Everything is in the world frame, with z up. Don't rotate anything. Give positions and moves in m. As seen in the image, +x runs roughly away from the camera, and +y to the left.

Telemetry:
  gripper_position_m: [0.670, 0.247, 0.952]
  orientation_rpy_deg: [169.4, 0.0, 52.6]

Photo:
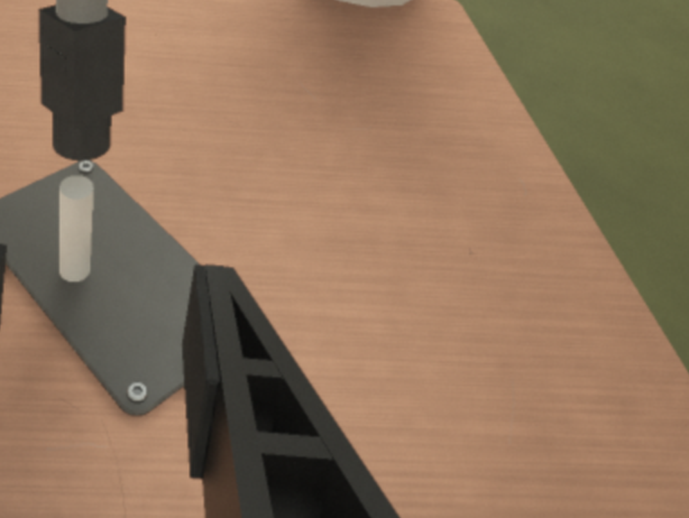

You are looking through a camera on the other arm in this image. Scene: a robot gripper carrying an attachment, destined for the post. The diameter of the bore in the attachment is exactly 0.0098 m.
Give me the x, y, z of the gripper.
[0.670, 0.247, 0.952]
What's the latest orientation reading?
[169.4, 0.0, 52.6]
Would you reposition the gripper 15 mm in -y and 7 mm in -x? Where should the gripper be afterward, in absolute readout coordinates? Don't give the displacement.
[0.663, 0.232, 0.952]
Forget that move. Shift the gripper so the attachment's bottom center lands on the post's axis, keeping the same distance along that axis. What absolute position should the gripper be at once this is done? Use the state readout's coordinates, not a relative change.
[0.663, 0.247, 0.952]
